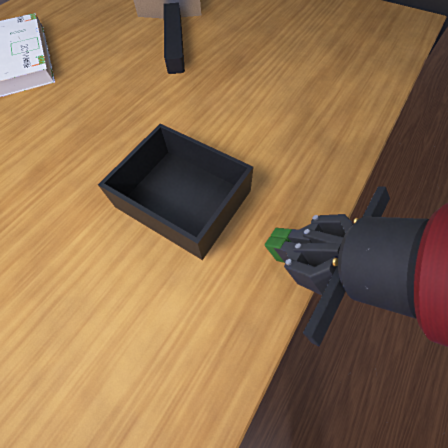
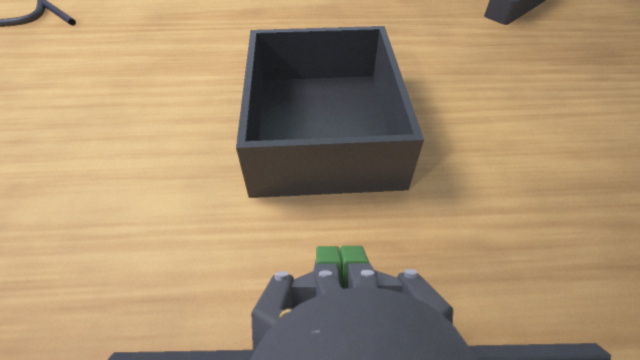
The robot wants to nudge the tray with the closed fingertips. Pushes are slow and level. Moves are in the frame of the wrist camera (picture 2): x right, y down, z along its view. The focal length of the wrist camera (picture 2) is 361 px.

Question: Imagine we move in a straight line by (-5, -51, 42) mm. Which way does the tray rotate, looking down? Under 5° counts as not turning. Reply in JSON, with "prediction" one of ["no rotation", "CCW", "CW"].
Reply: {"prediction": "no rotation"}
